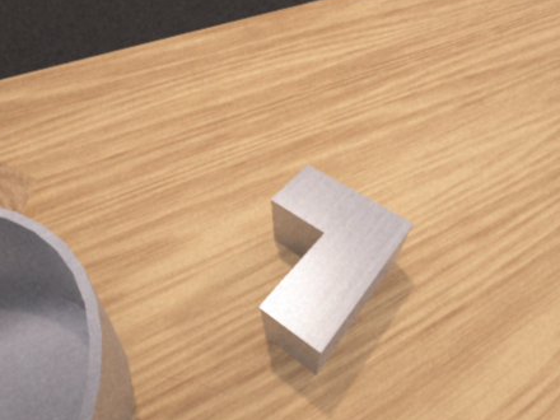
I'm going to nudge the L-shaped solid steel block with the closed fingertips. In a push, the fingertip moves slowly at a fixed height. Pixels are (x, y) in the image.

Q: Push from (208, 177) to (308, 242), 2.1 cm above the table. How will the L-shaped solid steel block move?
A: It slides along with almost no turn.
